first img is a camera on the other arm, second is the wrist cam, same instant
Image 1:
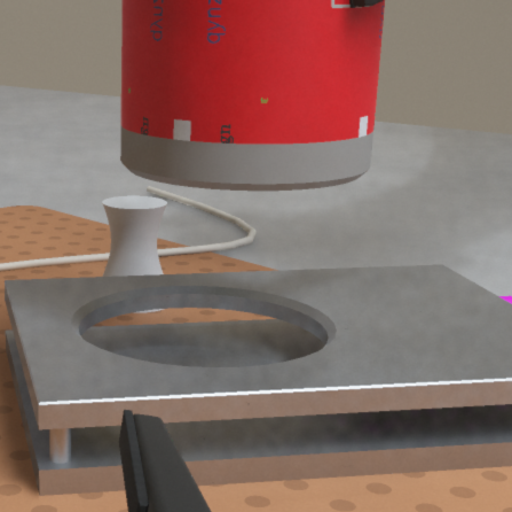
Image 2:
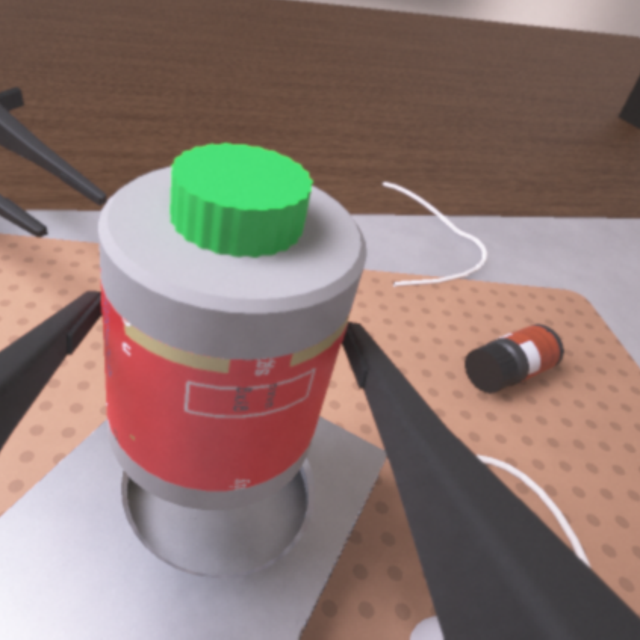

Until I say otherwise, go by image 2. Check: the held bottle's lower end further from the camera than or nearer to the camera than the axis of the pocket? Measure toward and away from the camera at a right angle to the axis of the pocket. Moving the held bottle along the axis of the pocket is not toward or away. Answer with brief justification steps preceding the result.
Image 2: leading end at (211, 420), pocket at (220, 479)
Image 1: leading end at (243, 168), pocket at (202, 321)
Let g be the gap along the axis, d the offset away from image 2's camera, and s the offset to the right in image 2
s ≈ -5.6 mm
In image 2 it looks 17.1 mm out along the axis: 0.55 g + 0.83 d + 0.02 s = 17.1
In image 1 it looks 39.8 mm out along the axis: 0.95 g - 0.21 d + 0.23 s = 39.8
Solving: g = 41.7 mm, d = -6.9 mm
So: Nearer

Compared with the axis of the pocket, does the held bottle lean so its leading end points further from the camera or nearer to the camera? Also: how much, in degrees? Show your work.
If it were straight, the held bottle would be seen about 39° from end-on
It's seen about 39° from end-on
Its back end leans 39 - 39 = 0°
So: 0 degrees

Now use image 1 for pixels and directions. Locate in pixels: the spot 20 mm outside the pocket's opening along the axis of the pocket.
(205, 250)

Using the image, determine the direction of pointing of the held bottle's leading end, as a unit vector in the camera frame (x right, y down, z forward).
[0.00, 0.95, 0.32]

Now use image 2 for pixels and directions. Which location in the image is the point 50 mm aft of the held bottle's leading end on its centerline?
(227, 297)

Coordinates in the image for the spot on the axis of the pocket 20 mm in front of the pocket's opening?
(225, 446)

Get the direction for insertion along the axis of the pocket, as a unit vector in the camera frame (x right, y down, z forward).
[-0.13, 0.79, 0.59]

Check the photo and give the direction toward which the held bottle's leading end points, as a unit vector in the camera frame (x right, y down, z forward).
[-0.13, 0.79, 0.59]

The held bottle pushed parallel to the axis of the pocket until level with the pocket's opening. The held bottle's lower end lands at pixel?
(202, 494)

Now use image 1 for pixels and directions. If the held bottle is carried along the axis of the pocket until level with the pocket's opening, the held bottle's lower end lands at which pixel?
(235, 322)
